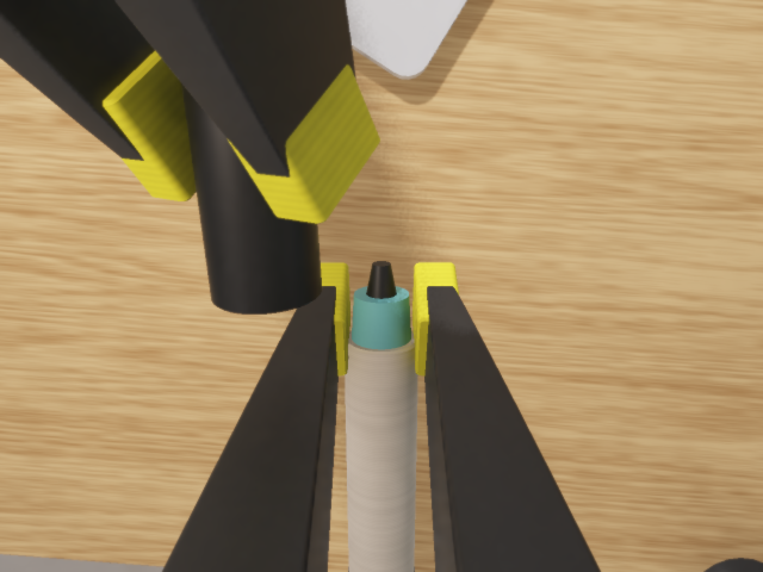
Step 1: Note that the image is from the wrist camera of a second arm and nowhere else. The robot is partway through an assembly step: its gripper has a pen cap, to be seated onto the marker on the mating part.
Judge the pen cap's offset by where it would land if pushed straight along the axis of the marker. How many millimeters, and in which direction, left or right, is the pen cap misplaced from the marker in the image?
22.9 mm, left

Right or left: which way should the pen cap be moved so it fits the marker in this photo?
right

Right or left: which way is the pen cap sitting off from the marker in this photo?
left

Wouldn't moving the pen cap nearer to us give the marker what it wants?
No

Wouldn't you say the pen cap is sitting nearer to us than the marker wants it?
Yes

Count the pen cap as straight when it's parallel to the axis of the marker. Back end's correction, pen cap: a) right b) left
a

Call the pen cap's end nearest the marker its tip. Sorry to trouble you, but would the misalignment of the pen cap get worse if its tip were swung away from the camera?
Yes

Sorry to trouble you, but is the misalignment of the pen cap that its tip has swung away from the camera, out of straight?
Yes

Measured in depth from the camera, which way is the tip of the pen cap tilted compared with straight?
Away from the camera
